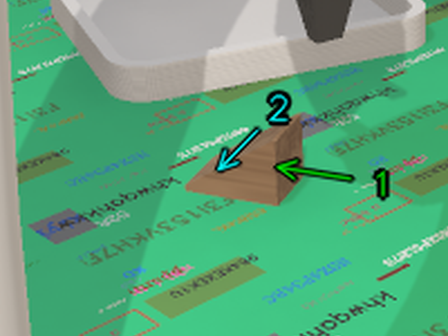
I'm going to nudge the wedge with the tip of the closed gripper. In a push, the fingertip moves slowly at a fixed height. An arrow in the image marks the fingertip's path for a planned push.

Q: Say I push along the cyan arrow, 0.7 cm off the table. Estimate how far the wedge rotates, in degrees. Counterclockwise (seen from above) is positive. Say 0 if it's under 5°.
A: 42
